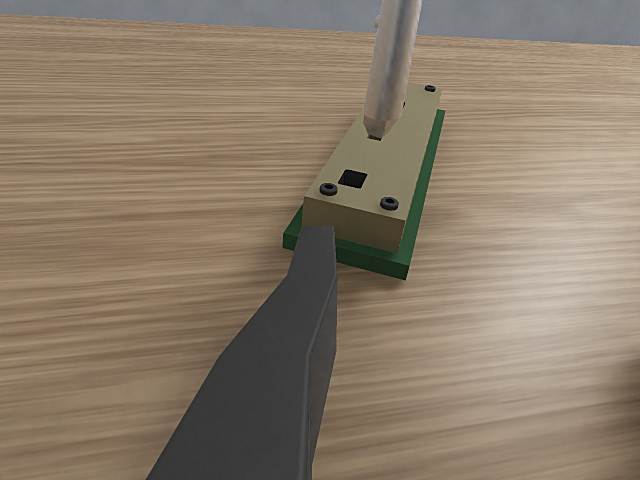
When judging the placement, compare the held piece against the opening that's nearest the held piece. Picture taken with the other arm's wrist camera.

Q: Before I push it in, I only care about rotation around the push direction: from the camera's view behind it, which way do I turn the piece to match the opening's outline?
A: Counterclockwise

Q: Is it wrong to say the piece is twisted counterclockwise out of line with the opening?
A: Yes

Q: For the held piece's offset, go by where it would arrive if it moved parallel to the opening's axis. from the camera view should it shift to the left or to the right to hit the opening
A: to the left

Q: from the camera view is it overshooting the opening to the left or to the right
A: to the right

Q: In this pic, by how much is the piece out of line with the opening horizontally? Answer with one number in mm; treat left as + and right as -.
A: -5 mm
